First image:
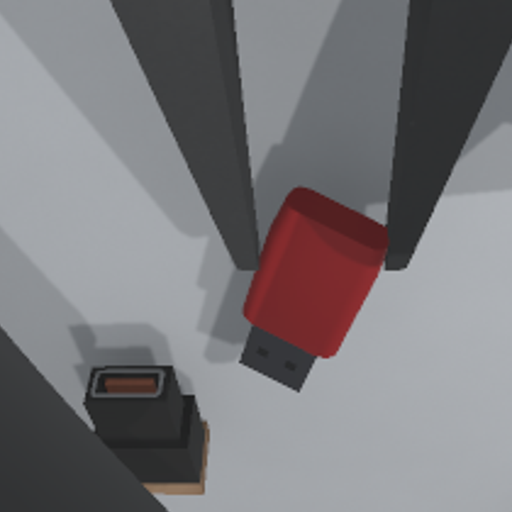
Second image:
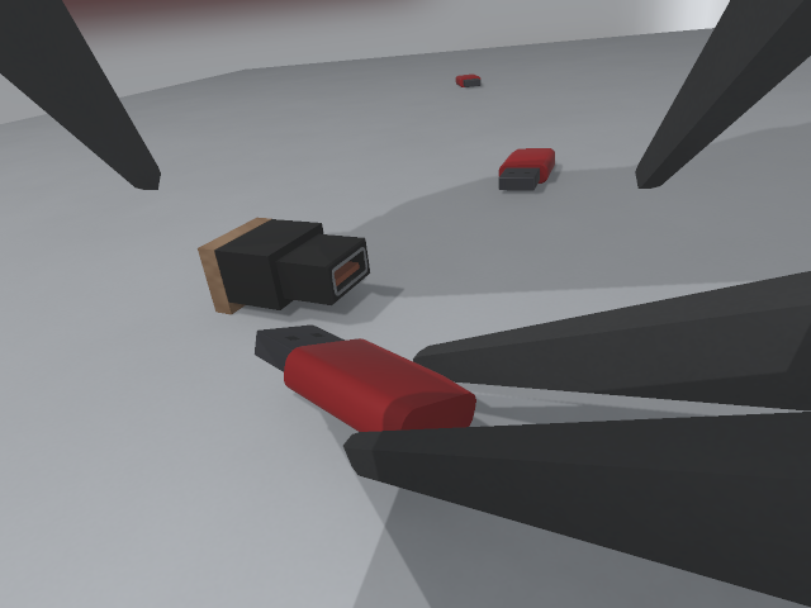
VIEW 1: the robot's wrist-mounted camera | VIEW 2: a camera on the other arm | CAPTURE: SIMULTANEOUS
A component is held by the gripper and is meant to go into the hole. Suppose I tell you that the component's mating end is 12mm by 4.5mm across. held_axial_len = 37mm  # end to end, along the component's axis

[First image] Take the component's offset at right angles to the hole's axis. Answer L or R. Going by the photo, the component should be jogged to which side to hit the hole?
L
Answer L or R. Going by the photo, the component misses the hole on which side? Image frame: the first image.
R
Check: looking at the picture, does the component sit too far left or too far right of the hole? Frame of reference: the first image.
Too far right
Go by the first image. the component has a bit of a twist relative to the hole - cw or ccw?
cw
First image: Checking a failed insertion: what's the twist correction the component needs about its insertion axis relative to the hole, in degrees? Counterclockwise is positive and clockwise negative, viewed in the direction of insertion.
20.7°
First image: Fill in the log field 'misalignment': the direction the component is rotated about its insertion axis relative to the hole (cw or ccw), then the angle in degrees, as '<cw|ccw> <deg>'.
cw 20.7
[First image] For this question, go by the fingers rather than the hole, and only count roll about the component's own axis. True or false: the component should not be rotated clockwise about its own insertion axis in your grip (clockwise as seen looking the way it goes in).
True
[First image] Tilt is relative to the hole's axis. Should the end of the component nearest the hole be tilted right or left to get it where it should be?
right
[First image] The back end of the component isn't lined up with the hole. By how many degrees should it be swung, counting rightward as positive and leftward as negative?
-17.2°
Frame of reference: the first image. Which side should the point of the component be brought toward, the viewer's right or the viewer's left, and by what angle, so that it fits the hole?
The viewer's right, 17.2°
